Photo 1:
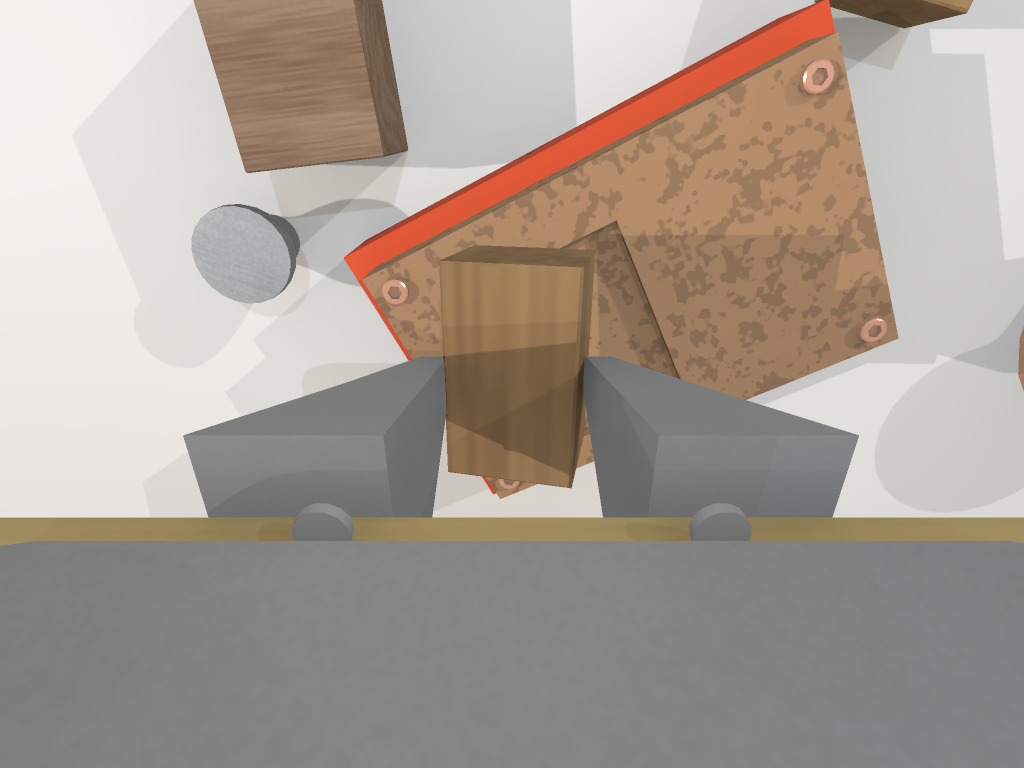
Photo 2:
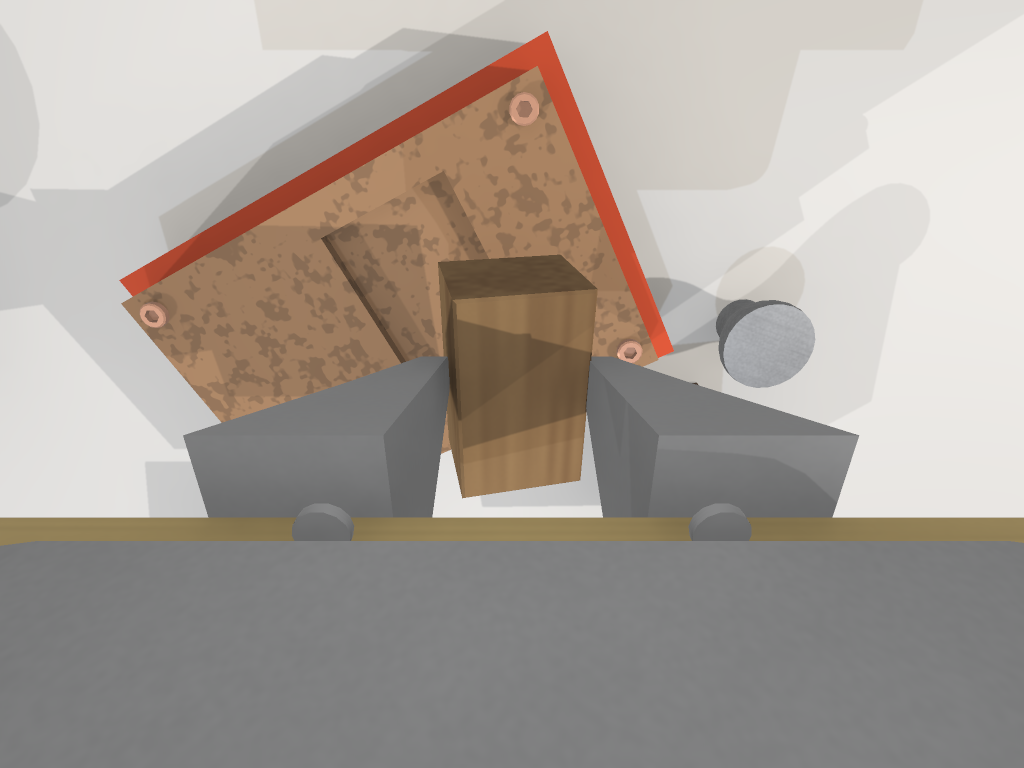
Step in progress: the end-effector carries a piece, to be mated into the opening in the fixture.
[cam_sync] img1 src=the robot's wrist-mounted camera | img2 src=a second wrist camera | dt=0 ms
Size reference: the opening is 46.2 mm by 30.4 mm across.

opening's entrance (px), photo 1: (592,341)
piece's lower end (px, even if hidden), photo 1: (531,345)
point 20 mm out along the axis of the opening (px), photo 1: (606,377)
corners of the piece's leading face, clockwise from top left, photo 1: (477,247), (592,252), (581,435), (480,424)
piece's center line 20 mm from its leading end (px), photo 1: (508,380)
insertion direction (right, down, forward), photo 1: [0.00, -0.44, 0.90]
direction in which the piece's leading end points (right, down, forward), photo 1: [0.23, -0.36, 0.90]
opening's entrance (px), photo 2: (435,300)
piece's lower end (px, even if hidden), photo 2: (500,351)
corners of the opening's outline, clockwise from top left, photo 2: (320,238), (443,170), (539,357), (429,407)
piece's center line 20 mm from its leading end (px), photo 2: (524,402)
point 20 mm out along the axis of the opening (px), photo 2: (422,331)
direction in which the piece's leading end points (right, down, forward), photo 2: [-0.23, -0.48, 0.84]
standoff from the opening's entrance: 16.8 mm
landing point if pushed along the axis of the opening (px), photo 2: (501,324)
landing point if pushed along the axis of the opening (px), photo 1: (529,318)
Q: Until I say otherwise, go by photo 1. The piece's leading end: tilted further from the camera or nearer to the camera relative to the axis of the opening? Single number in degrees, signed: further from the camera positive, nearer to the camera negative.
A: 7
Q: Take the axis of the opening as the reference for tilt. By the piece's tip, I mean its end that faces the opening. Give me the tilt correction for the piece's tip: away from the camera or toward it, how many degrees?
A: Toward the camera, 7°
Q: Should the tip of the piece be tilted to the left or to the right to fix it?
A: The tip should be tilted to the left.
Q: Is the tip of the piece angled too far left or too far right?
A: Too far right
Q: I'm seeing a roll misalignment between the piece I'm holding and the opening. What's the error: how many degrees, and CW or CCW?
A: 26° CW
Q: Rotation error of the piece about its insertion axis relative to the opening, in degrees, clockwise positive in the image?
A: +26
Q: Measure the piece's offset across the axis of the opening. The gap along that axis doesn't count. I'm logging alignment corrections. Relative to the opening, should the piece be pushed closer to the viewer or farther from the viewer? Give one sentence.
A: It should be pushed farther from the viewer.
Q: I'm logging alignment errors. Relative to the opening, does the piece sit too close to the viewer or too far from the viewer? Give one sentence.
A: It sits too close to the viewer.
